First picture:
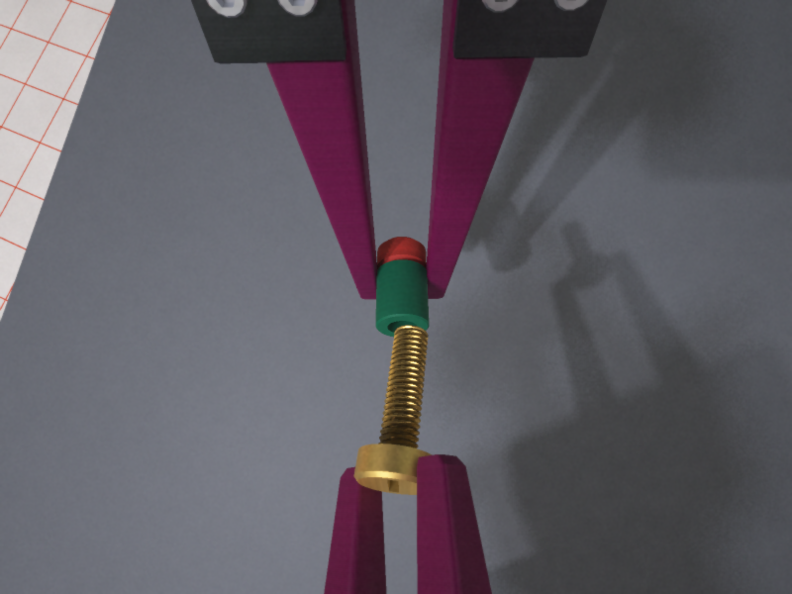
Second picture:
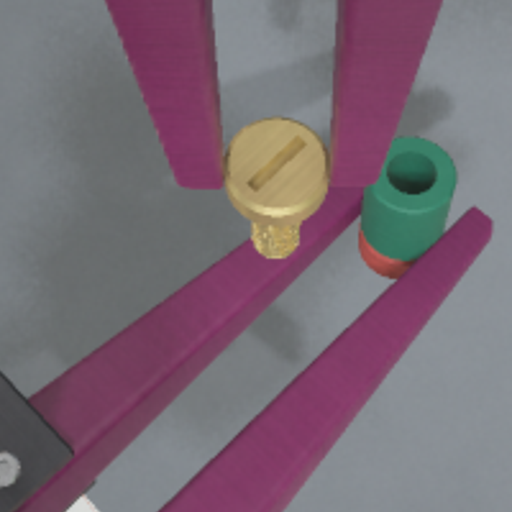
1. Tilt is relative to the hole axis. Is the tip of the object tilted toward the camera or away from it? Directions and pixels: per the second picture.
away
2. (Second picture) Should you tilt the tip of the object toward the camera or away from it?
toward
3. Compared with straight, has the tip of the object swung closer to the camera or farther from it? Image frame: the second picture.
farther
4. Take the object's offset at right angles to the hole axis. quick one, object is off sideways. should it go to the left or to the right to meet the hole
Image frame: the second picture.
to the right
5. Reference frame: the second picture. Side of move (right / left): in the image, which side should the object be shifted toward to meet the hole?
Right
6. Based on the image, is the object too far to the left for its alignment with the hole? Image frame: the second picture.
Yes
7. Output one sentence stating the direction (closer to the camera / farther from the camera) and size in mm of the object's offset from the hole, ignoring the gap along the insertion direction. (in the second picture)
The object is 19.9 mm closer to the camera.
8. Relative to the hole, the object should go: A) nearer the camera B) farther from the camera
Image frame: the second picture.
B
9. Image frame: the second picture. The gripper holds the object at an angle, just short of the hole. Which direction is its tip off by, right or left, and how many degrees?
Left, 2 degrees
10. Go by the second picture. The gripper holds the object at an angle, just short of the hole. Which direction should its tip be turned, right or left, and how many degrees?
Right, 2 degrees
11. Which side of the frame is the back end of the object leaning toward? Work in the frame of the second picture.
Right
